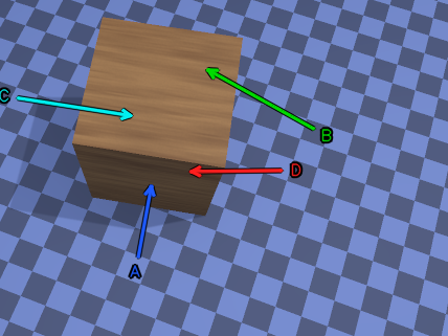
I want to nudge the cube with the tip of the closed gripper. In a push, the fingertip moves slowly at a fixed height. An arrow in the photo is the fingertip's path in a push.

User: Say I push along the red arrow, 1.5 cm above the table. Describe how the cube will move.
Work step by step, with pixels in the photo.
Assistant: The push goes from [281, 170] to [191, 171].
In the photo, it goes mostly left.
The center of mass is at [159, 126]. Projected to the push's height, it's at [158, 141].
The push's line passes below the center of mass.
Pushing left, below the center of mass, turns it clockwise.
Answer: It slides, and turns clockwise by about 30° (seen from above).
